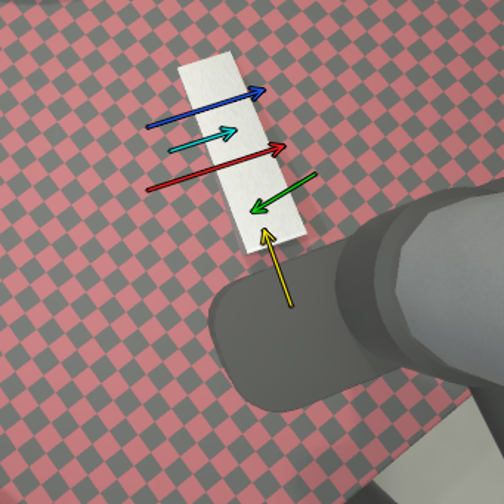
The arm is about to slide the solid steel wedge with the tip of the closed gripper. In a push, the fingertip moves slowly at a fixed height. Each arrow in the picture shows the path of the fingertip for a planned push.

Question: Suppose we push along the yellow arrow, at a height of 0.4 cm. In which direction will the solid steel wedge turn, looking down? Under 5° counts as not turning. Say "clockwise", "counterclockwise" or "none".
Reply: none
